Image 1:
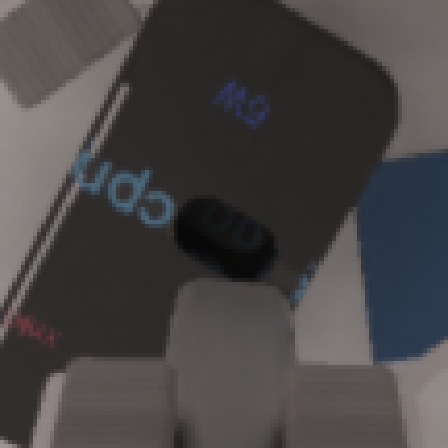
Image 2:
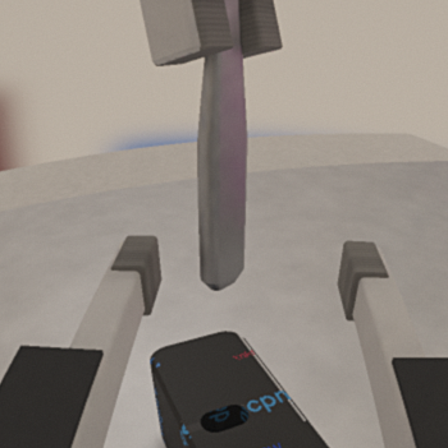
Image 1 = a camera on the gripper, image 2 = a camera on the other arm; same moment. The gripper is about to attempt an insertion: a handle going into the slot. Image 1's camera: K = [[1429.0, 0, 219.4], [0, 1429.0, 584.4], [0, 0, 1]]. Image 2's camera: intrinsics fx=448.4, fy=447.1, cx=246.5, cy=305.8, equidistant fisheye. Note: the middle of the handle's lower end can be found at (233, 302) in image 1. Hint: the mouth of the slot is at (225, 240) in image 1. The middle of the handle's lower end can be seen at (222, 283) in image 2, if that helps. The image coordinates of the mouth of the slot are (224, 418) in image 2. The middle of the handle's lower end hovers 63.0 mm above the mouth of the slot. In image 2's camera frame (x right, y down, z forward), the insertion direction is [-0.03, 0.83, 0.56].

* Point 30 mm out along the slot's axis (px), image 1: (223, 268)
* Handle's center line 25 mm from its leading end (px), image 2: (222, 206)
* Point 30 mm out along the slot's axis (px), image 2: (224, 361)
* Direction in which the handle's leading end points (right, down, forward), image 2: [-0.03, 0.83, 0.56]
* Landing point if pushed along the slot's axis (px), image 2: (223, 421)
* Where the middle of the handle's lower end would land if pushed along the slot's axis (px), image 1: (235, 235)
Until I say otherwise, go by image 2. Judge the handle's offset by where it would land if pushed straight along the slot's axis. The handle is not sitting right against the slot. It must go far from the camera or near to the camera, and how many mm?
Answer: Far from the camera, by 1.9 mm.
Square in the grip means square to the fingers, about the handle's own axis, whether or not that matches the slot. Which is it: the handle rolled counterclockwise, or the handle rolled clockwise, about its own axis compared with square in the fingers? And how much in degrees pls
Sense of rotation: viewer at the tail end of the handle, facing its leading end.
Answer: 5.2° clockwise
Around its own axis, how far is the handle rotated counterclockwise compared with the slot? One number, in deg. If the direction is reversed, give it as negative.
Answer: +22.5
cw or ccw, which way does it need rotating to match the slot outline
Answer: cw
